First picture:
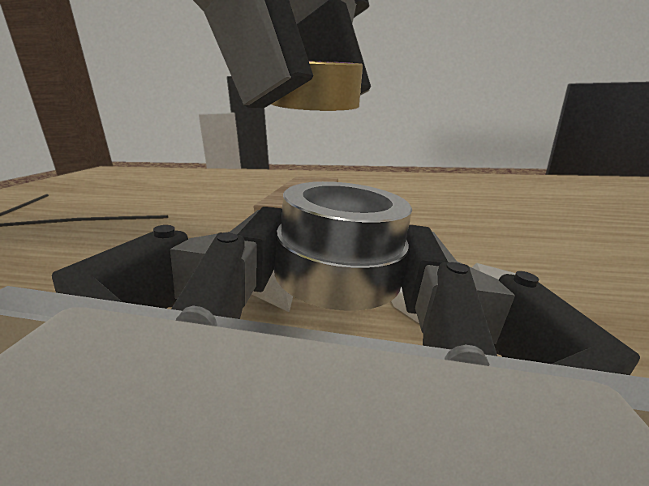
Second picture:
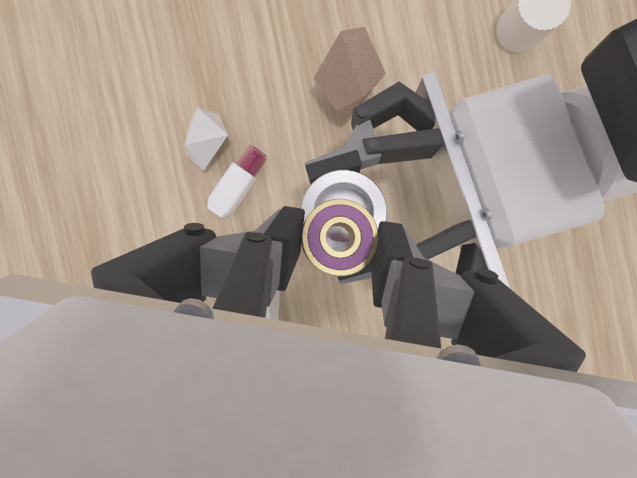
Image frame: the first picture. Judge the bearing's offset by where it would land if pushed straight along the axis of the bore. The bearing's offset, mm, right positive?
-11 mm
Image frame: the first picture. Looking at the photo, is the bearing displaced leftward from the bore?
Yes
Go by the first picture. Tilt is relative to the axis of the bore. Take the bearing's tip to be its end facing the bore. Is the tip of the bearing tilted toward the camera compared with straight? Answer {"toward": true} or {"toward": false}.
{"toward": false}
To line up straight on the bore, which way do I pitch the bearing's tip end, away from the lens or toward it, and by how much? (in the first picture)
Toward the lens, 5°
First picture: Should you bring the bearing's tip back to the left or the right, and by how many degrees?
The left, 3°
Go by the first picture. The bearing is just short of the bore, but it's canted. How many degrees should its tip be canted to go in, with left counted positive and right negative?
+3°
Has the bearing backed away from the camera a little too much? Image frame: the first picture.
Yes
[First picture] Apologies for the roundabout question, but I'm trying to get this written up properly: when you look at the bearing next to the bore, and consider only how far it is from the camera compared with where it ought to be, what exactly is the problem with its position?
It's too far from the camera
